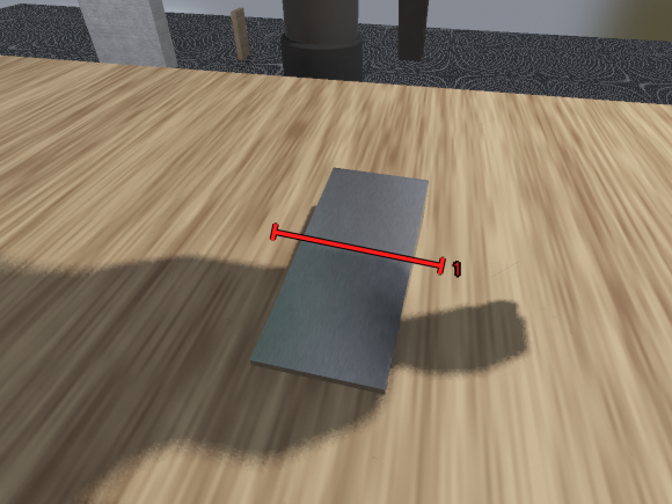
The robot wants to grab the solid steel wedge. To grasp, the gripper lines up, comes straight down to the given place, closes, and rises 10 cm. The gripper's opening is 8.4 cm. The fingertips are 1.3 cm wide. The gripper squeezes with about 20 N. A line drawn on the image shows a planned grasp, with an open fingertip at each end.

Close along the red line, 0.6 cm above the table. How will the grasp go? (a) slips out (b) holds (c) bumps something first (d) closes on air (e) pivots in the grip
b
